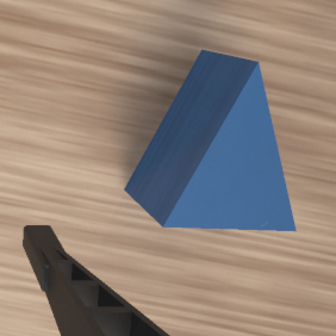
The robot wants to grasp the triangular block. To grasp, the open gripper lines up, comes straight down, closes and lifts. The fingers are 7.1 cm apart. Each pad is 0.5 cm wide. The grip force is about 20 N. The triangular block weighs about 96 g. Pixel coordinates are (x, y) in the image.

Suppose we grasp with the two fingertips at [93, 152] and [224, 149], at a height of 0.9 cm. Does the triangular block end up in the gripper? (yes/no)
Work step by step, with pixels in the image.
Way in: a finger hits the triangular block at [270, 179].
Answer: no
